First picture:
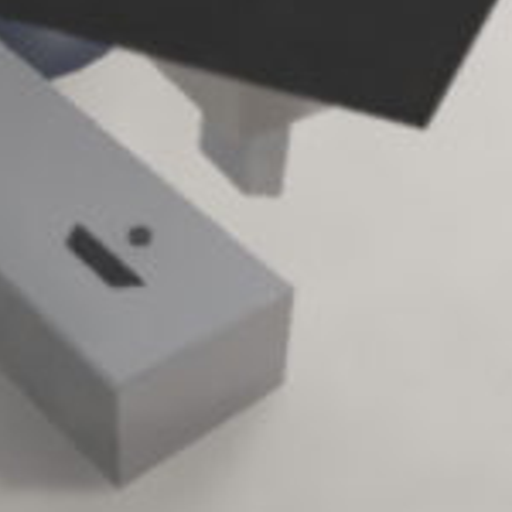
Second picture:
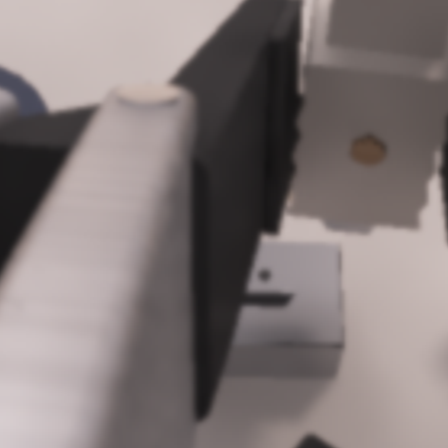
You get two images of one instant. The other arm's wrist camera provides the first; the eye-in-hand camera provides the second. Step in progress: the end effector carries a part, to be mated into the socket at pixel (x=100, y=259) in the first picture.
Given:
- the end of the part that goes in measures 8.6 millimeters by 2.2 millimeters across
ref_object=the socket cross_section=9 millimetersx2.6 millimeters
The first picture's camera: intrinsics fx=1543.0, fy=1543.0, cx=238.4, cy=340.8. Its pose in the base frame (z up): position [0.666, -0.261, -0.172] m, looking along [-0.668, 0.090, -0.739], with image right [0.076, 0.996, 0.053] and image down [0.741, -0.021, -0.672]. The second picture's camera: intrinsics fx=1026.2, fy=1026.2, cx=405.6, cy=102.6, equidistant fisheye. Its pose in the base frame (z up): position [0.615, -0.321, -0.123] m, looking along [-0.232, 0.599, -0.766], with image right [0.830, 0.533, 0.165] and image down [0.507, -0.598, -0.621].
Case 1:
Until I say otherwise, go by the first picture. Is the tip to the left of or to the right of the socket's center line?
Right
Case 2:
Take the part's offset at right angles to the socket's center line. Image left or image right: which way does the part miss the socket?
Image right
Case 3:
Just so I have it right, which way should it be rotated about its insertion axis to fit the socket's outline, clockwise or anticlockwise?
Anticlockwise
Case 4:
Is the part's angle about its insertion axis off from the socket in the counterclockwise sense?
No.
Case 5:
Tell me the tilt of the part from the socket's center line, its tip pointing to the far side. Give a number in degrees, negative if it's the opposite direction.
-2
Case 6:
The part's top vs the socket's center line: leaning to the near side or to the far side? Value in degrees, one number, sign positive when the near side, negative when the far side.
-2
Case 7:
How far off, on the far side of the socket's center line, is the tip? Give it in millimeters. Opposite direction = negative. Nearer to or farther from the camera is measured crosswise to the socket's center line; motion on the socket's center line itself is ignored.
-5.8
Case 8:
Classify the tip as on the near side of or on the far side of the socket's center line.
Near side
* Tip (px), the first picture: (233, 168)
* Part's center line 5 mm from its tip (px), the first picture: (240, 111)
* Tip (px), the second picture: (347, 226)
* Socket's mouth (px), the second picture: (264, 299)
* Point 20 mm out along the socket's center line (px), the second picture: (272, 229)
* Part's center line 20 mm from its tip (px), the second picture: (365, 134)
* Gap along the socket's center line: 15.2 mm
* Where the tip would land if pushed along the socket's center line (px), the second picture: (335, 279)
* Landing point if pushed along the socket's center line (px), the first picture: (224, 314)
